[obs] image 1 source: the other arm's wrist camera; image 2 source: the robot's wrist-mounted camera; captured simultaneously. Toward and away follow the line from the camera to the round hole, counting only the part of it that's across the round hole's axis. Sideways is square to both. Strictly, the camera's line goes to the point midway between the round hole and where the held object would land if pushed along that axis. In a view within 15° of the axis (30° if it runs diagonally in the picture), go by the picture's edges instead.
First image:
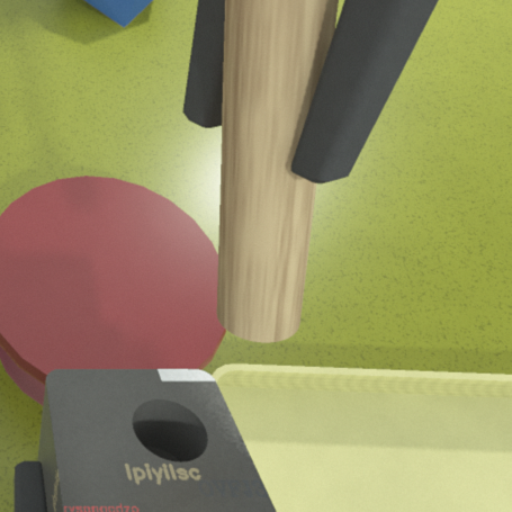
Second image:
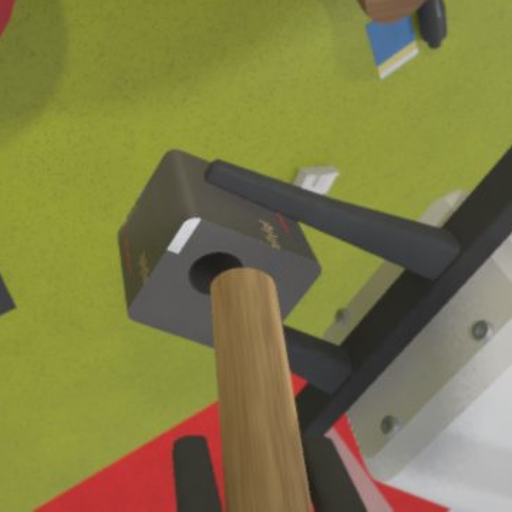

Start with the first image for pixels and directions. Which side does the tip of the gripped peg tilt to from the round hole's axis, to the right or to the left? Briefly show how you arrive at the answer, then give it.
Tip at (257, 316)
30 mm back along its center line: (269, 143)
If it were straight, that would be at (319, 144)
The difference has a component of 47.9 px to the left
At about 8.5 px/mm, that's 47.9 / 8.5 = 5.6 mm
Its tail end leans asin(5.6 / 30) = 11° that way, so its tip points to the right
Answer: Right

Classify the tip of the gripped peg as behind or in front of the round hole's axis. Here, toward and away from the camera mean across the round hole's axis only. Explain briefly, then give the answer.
The first image: tip at (257, 316), round hole at (169, 429)
The second image: tip at (242, 289), round hole at (216, 274)
Let g be the gap along the axis, d the offset away from the first image's camera, and s the offset to the right in the first image
s ≈ 7.1 mm
In the first image it looks 21.3 mm out along the axis: 0.65 g + 0.76 d - 0.04 s = 21.3
In the second image it looks 3.9 mm out along the axis: 0.67 g - 0.72 d - 0.2 s = 3.9
Solving: g = 20.0 mm, d = 11.3 mm
Answer: Behind
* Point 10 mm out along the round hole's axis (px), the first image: (181, 388)
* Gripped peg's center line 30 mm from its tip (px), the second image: (260, 442)
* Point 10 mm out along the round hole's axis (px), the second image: (225, 305)
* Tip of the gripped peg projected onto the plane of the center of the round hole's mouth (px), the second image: (220, 225)
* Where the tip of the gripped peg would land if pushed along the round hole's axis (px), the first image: (226, 401)

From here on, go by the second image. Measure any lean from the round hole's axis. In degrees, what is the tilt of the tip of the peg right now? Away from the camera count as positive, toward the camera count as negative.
-6°
